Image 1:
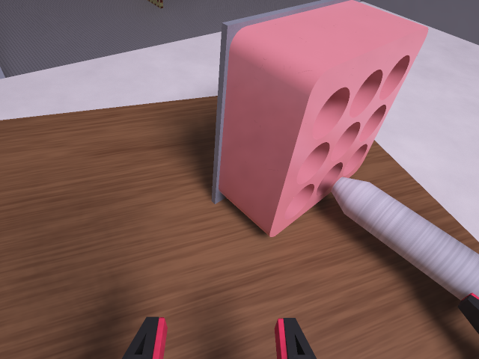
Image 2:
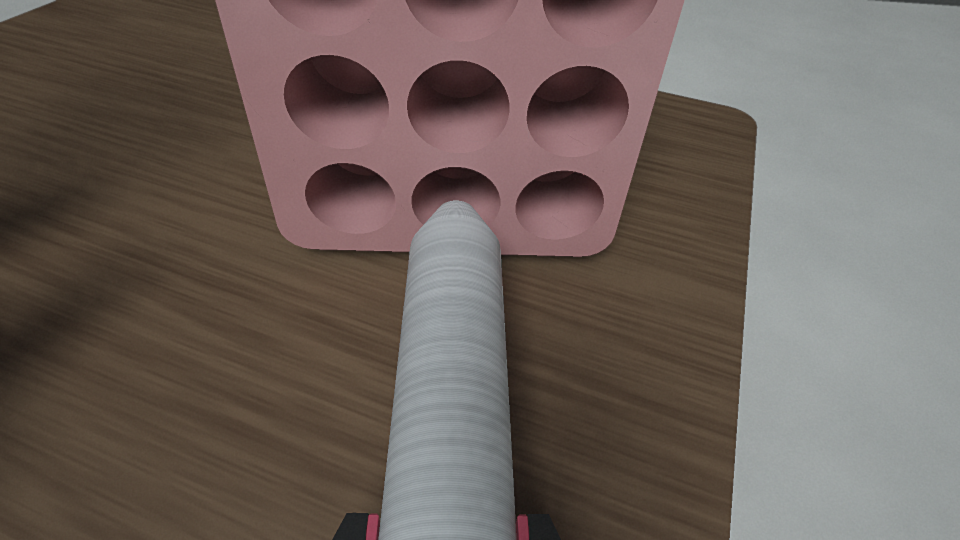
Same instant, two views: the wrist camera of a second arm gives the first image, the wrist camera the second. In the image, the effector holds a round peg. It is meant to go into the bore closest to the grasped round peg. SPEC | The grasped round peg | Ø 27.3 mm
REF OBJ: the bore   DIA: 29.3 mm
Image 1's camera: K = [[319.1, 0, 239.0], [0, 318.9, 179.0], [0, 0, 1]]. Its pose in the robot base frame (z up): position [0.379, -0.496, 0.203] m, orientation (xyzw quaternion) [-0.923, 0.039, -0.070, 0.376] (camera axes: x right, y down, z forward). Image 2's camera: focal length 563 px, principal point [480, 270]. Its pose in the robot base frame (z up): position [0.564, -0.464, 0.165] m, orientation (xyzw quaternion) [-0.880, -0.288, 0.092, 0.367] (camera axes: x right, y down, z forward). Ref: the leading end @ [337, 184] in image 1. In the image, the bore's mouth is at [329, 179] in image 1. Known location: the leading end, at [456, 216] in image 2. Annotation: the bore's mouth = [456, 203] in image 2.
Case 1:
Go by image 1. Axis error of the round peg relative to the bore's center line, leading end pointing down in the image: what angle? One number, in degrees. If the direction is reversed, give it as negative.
0
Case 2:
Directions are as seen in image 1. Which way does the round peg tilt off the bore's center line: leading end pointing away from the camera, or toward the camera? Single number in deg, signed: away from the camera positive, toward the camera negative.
0
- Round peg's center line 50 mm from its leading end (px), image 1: [401, 229]
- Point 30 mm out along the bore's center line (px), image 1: [365, 204]
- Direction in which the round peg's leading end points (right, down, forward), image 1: [-0.68, -0.57, 0.47]
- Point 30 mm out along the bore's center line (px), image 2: [454, 268]
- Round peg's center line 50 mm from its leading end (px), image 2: [453, 341]
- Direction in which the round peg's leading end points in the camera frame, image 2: [-0.01, -0.72, 0.70]
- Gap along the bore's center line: 6.5 mm
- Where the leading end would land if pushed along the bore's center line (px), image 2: [456, 203]
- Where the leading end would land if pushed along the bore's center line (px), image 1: [329, 179]
